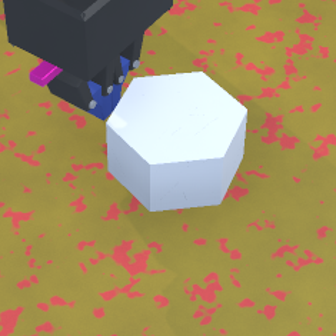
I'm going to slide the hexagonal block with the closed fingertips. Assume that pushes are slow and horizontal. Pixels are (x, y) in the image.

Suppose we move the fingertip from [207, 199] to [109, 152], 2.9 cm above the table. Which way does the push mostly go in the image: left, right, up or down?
left

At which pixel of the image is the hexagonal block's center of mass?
[176, 140]

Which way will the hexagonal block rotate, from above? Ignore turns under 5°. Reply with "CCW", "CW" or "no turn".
CW
